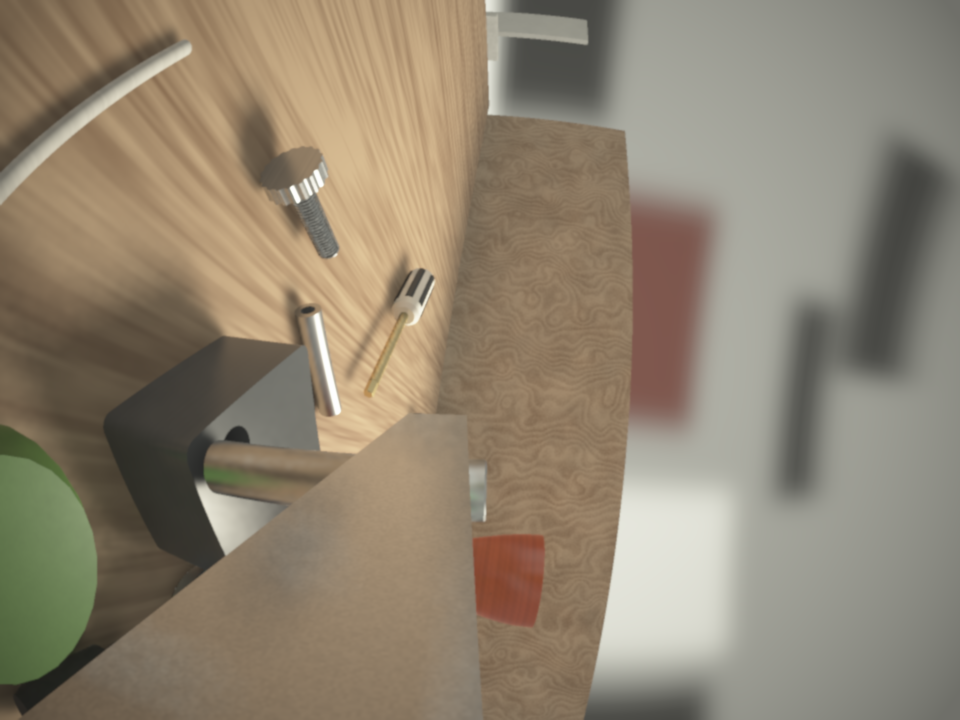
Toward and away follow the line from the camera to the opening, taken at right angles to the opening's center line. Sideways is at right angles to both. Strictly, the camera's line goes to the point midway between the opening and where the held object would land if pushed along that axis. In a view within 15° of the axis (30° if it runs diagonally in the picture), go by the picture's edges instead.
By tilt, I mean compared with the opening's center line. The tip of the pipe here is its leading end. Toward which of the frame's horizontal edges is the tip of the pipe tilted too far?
Toward the bottom edge
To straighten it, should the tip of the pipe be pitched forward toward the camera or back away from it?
The tip should be pitched back away from the camera.
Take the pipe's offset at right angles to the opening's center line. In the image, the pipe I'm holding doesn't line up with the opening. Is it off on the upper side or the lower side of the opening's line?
lower
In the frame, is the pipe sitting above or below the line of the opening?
Below
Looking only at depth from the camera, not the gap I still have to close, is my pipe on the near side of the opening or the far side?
It's on the near side.
